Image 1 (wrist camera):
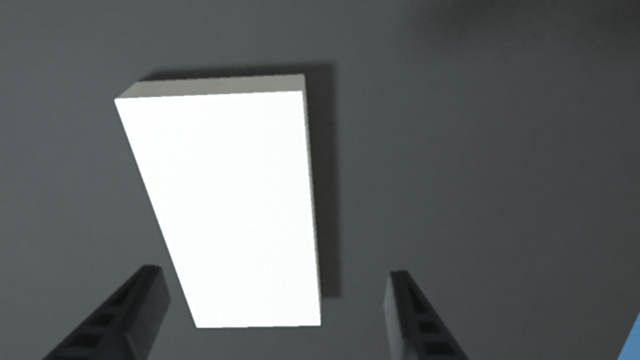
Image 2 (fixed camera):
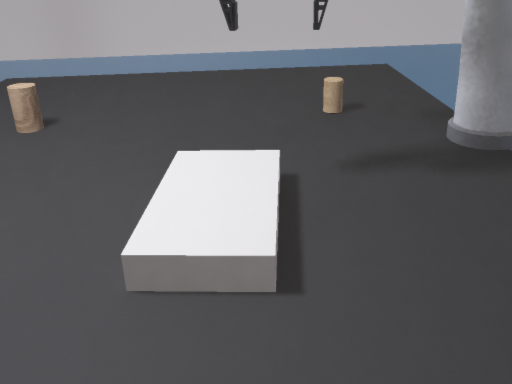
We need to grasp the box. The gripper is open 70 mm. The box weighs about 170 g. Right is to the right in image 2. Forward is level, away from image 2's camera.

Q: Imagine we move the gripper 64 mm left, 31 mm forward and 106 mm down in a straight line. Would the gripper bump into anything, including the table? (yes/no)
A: no
